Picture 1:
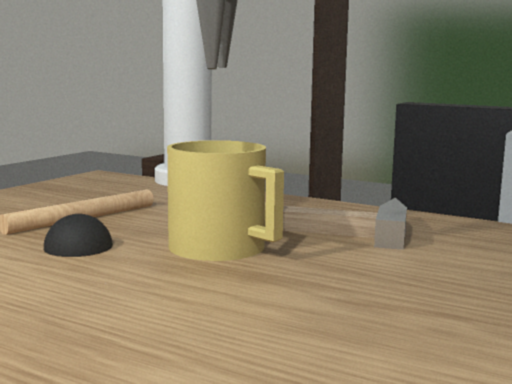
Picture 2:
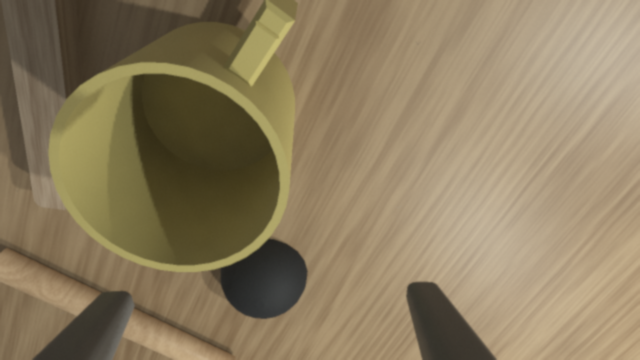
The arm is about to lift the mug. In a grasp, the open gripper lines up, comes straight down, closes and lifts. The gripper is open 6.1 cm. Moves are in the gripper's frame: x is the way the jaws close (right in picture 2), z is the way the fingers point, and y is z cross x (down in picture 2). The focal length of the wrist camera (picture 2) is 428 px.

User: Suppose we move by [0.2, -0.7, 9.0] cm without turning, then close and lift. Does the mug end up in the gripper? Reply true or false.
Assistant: true

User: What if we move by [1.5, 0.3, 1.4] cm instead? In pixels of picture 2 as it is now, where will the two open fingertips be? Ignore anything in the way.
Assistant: [212, 268] and [450, 261]

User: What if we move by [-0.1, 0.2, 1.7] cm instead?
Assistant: [155, 259] and [389, 252]
